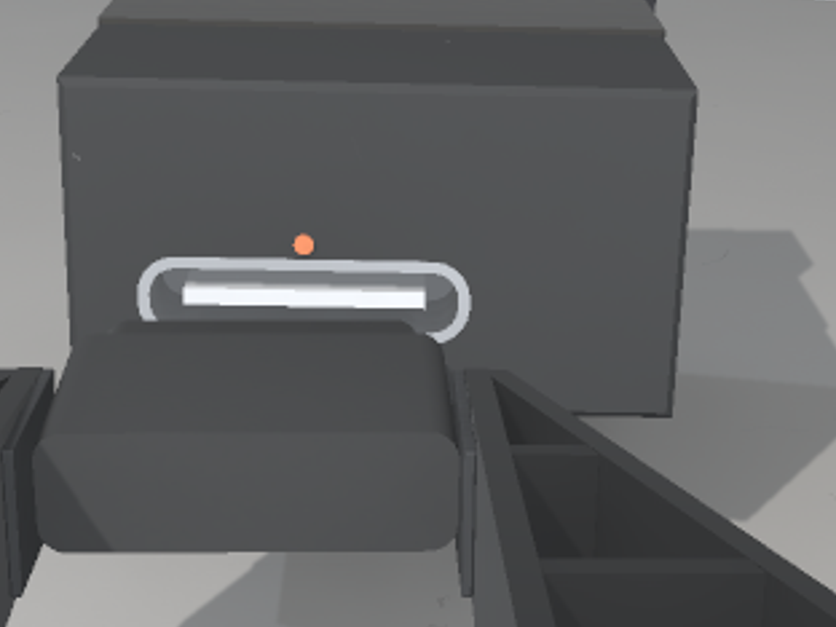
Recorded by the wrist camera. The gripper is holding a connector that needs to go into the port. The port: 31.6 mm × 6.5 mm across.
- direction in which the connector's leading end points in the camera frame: [-0.04, -0.39, 0.92]
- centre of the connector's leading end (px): [262, 346]
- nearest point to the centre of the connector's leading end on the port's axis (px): [300, 323]

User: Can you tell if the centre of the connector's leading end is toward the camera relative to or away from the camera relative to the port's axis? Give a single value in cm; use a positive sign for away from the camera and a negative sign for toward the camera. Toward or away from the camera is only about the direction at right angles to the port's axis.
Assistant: 0.32

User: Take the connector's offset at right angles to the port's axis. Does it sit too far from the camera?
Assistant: Yes.

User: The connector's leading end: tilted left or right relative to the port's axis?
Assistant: left
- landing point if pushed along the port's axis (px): [267, 323]
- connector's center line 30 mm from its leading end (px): [250, 470]

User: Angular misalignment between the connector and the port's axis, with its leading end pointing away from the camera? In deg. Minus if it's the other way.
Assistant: 0.0
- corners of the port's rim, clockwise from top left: [149, 267], [458, 273], [456, 333], [151, 327]
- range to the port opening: 19.1 cm
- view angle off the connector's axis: 20.5°
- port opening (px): [304, 300]
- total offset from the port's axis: 0.45 cm
